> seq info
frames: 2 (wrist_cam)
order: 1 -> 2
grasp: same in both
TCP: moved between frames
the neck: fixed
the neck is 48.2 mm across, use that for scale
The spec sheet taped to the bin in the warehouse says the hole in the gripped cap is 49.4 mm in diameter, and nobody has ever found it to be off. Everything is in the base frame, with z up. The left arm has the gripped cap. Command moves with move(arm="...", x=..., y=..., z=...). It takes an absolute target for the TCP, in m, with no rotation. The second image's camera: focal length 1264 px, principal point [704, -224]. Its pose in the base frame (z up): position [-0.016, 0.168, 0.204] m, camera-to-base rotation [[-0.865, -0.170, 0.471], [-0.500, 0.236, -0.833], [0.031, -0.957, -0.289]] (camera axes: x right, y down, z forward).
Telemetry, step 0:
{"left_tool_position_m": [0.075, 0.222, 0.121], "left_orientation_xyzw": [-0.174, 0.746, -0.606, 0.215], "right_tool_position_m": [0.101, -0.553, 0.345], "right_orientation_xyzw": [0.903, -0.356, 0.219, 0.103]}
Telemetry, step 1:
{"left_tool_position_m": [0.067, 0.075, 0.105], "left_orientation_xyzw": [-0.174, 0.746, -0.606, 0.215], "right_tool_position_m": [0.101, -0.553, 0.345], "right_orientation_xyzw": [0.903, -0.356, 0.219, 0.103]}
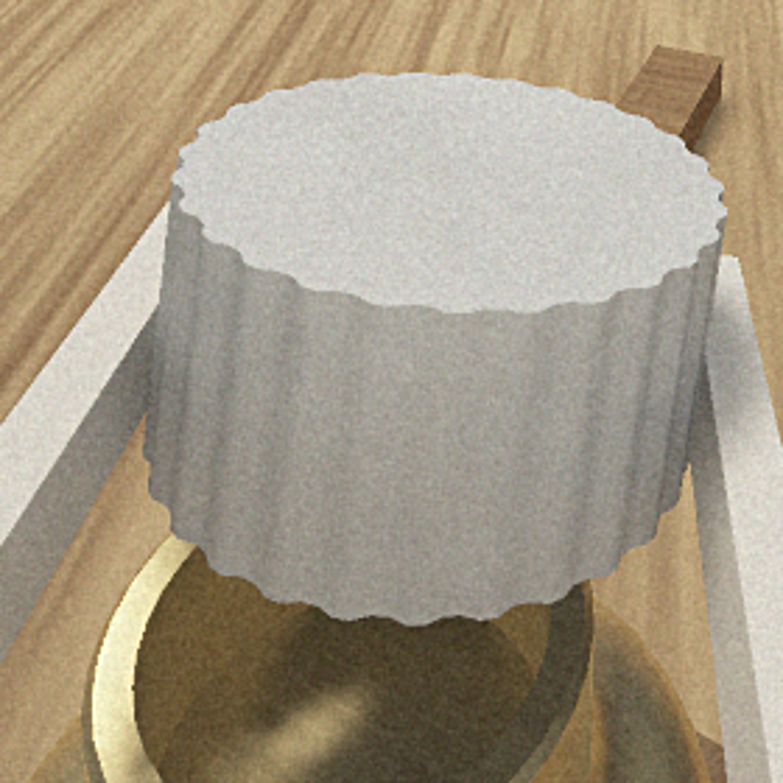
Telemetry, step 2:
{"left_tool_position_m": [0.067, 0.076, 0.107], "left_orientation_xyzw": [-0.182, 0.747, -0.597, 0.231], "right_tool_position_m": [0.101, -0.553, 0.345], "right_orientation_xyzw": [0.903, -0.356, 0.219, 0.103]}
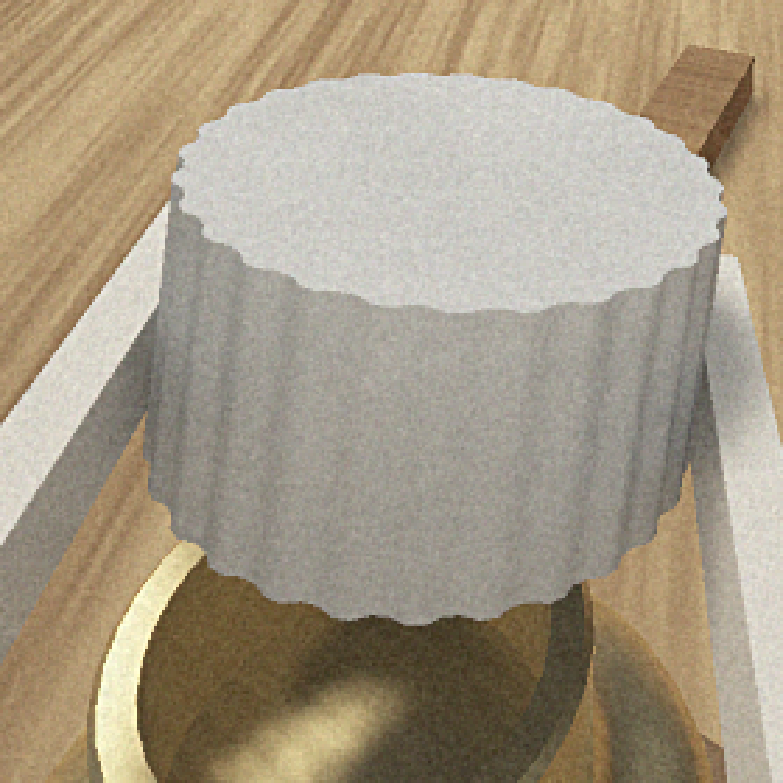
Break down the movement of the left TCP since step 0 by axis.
[-0.008, -0.146, -0.014]
